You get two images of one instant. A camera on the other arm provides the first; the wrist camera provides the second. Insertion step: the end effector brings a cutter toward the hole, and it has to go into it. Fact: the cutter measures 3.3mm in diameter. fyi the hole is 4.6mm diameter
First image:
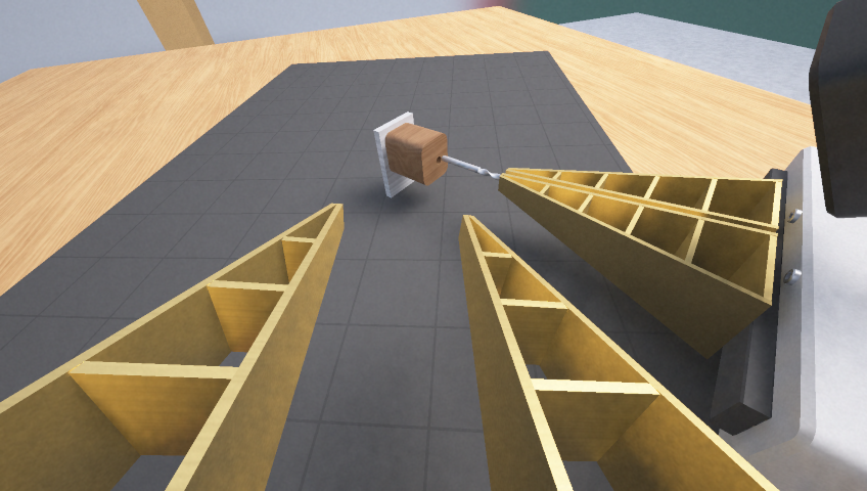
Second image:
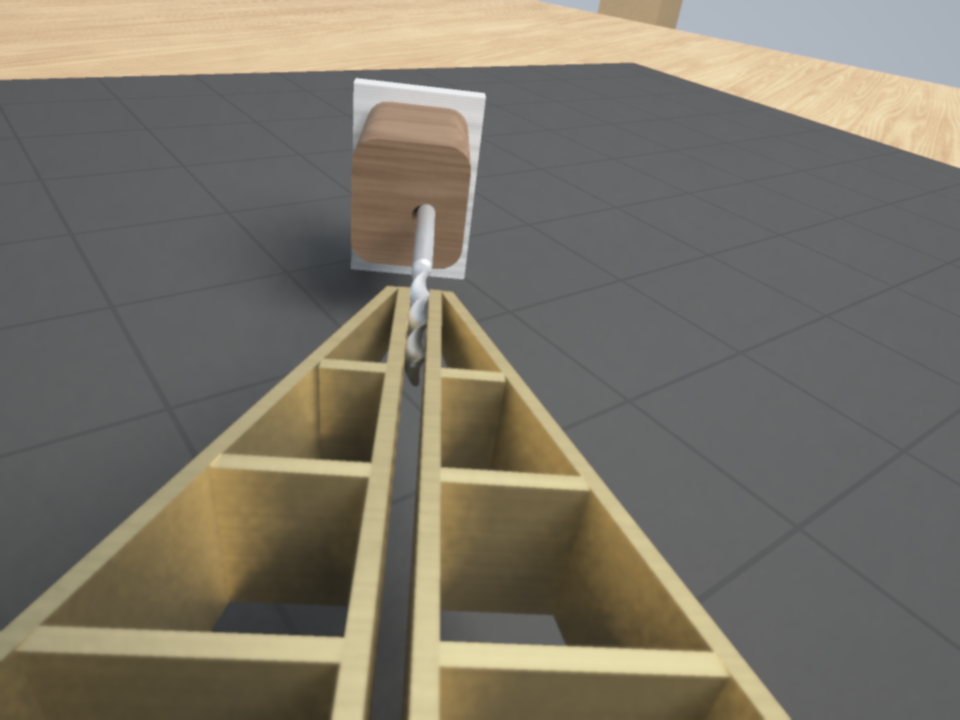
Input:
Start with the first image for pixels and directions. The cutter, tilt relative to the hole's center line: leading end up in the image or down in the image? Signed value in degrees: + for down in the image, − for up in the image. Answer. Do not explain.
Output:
0.0

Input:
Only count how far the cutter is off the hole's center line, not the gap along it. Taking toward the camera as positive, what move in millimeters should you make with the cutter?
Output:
-0.8 mm

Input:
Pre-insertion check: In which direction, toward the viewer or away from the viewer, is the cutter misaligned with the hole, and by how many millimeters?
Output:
Toward the viewer, 0.8 mm
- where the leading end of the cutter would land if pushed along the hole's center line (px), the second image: x=426, y=206
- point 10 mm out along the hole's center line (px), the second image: x=421, y=237
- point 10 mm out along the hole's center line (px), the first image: x=452, y=165
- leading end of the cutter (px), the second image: x=426, y=211
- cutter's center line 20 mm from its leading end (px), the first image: x=472, y=168
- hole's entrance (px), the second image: x=423, y=216

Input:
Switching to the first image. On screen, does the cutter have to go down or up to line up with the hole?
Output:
Down
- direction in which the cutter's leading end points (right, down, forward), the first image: [-0.78, -0.40, 0.48]
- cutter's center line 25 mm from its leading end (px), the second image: x=421, y=270
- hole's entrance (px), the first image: x=438, y=160
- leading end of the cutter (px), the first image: x=442, y=157
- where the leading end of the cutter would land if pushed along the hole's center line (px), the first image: x=439, y=156
